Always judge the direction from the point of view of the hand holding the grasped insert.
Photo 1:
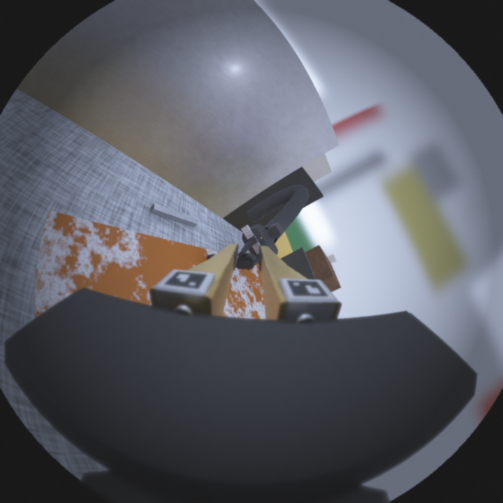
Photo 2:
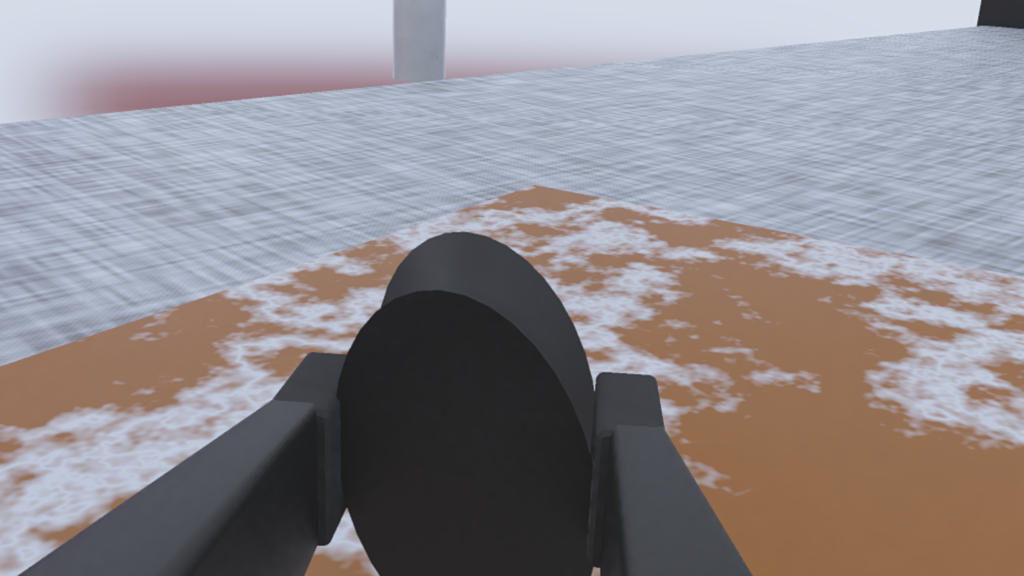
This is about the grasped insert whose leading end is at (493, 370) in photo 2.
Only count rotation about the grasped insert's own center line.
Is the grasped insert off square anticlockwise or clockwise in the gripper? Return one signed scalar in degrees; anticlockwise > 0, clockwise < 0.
15
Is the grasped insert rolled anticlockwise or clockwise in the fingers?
anticlockwise
